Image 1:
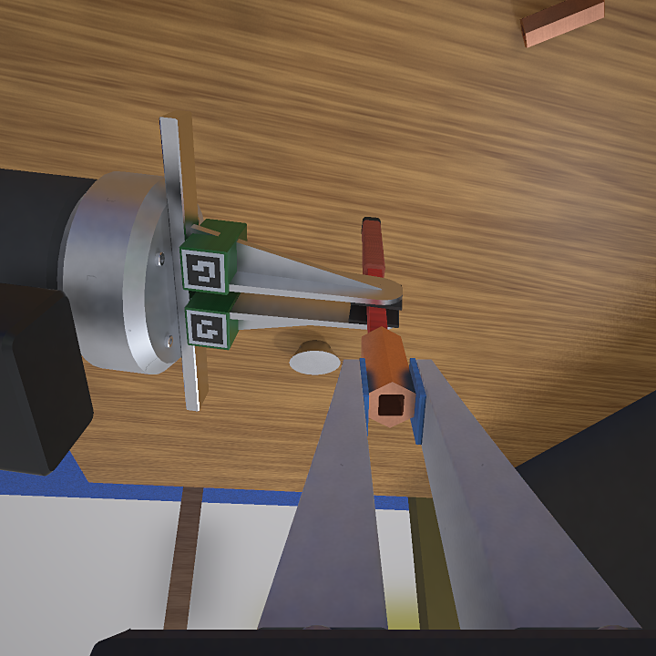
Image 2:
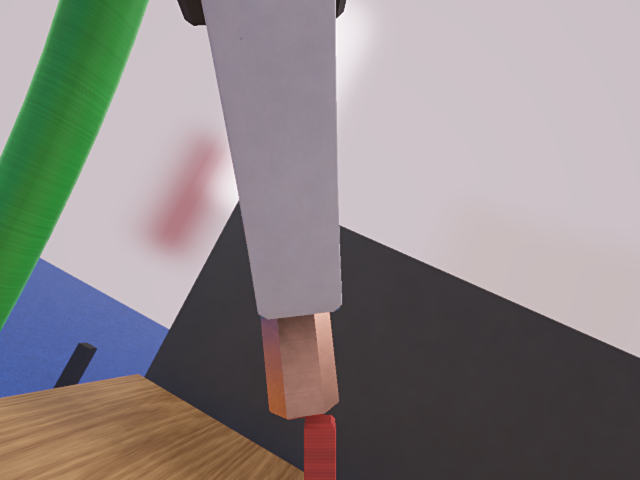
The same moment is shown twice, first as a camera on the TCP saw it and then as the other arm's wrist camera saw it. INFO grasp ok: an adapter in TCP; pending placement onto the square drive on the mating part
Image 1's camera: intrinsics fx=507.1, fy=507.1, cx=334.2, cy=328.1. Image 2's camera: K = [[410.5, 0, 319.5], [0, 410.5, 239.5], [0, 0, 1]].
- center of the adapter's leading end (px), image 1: [380, 346]
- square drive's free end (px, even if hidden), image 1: [378, 350]
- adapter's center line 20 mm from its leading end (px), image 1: [386, 378]
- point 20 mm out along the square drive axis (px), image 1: [380, 387]
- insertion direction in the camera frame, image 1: [0.04, -0.52, 0.85]
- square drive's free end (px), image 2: [319, 419]
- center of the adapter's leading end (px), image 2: [304, 407]
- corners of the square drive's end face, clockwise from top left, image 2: [307, 414], [332, 414], [333, 423], [306, 423]
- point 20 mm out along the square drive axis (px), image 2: [319, 321]
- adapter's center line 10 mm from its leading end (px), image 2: [299, 358]
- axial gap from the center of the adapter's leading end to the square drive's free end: 2.3 mm
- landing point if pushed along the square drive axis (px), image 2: [304, 418]
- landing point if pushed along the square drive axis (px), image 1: [380, 342]
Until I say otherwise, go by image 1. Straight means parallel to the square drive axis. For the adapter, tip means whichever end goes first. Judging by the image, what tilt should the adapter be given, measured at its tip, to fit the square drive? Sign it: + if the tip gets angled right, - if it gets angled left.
3°
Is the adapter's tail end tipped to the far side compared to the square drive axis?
no
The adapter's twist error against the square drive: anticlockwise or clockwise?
The twist error is anticlockwise.
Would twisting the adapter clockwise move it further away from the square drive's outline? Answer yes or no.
No
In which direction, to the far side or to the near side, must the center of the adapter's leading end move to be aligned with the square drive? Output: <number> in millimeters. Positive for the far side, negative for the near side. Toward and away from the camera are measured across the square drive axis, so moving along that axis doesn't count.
3.1
